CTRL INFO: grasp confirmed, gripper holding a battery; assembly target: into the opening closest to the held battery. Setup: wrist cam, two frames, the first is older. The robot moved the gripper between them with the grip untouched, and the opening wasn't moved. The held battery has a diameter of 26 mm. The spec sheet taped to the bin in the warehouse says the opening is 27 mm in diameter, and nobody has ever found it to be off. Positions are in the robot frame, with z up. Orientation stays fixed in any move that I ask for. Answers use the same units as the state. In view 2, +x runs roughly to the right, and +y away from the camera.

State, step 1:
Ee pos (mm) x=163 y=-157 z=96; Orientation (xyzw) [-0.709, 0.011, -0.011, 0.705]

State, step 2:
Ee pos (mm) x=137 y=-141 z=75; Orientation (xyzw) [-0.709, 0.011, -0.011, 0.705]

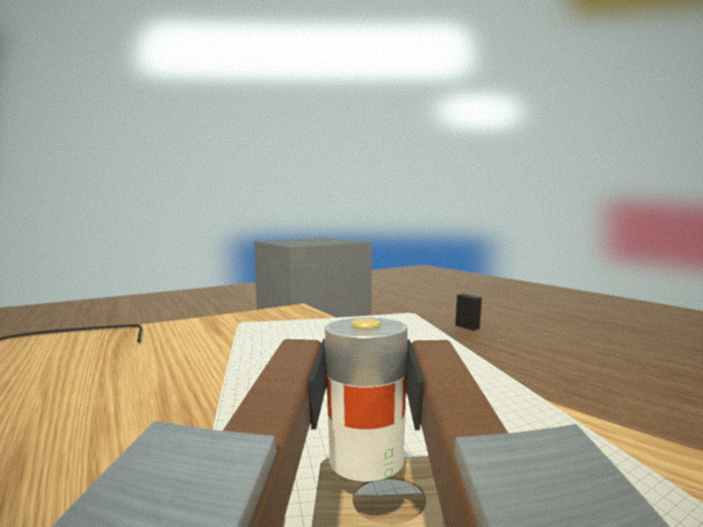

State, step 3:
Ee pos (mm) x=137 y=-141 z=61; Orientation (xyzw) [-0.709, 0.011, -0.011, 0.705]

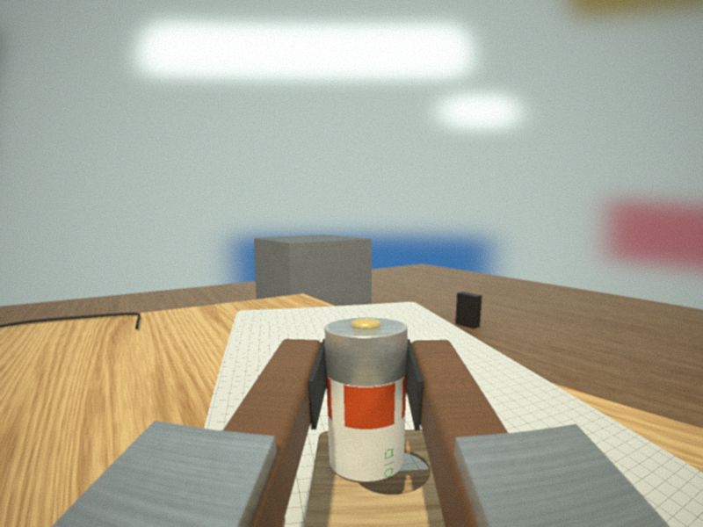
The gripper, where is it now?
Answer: x=137 y=-141 z=61
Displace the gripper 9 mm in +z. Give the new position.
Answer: x=137 y=-141 z=70
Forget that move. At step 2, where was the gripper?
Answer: x=137 y=-141 z=75
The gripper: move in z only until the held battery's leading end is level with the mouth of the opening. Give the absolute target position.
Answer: x=137 y=-141 z=60
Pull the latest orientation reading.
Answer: [-0.709, 0.011, -0.011, 0.705]
